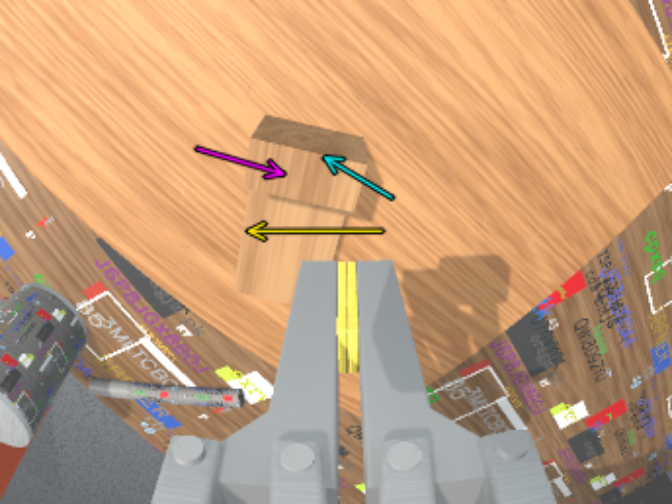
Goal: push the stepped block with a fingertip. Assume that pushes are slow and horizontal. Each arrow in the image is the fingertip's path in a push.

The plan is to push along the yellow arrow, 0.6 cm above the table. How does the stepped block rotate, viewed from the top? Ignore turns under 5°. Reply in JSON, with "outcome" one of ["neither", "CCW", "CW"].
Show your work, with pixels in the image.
The push goes from (382, 230) to (249, 231).
In the image, it goes mostly left.
The center of mass is at (297, 199). Projected to the push's height, it's at (299, 193).
The push's line passes below the center of mass.
Pushing left, below the center of mass, turns it clockwise.
Answer: {"outcome": "CW"}
